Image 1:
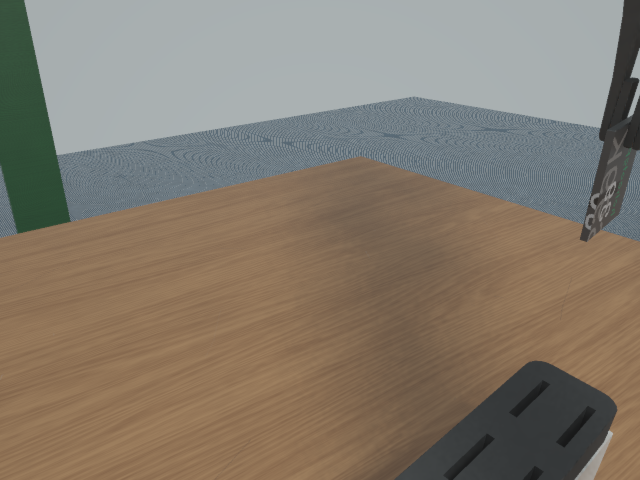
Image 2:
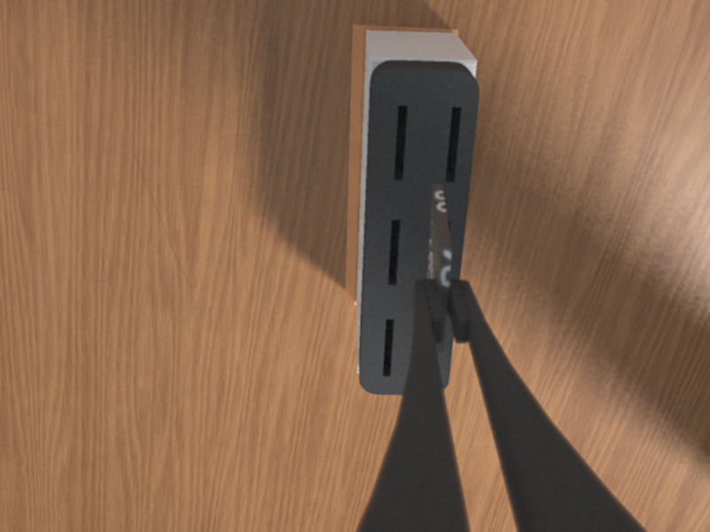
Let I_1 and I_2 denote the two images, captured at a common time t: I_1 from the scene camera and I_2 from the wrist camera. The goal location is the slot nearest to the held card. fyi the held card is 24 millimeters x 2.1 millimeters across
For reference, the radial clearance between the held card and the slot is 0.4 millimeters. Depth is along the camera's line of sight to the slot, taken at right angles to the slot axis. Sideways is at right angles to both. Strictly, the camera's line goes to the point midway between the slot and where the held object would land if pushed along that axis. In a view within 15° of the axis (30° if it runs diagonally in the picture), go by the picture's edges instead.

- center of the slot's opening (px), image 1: (530, 397)
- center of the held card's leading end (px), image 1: (600, 226)
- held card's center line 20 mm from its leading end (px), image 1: (617, 162)
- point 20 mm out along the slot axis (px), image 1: (544, 353)
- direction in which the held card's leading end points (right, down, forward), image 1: [0.00, 0.87, 0.49]
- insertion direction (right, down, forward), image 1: [-0.06, 0.88, 0.48]
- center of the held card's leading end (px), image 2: (434, 231)
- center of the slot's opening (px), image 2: (400, 143)
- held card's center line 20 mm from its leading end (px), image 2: (439, 273)
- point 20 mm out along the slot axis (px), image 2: (404, 163)
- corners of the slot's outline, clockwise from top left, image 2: (398, 105), (407, 105), (402, 180), (393, 180)
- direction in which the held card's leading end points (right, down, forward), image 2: [0.04, -0.49, 0.87]
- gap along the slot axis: 69.9 mm
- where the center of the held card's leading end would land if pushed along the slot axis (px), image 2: (412, 144)
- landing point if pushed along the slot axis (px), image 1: (540, 404)

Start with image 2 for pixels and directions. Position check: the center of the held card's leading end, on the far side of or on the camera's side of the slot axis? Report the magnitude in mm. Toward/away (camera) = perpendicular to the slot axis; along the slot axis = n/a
1.0 mm to the far side

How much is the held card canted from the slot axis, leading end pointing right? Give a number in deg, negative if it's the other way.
+3

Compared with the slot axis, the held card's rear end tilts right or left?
left

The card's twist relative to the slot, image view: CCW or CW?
CCW

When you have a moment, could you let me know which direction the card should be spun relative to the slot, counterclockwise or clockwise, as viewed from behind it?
Clockwise

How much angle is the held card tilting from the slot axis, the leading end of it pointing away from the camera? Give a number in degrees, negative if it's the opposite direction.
-2

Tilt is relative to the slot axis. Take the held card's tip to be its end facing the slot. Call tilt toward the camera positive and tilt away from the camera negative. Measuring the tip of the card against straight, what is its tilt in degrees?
+2°

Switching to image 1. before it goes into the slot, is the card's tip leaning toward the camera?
no

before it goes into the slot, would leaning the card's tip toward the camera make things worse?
no

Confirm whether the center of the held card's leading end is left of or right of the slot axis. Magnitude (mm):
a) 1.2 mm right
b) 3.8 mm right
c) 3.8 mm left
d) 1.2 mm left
b

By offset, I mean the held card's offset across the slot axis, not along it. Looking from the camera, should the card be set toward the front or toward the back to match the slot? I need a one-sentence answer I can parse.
It should be set toward the back.

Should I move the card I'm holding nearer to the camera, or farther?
I should move it farther.
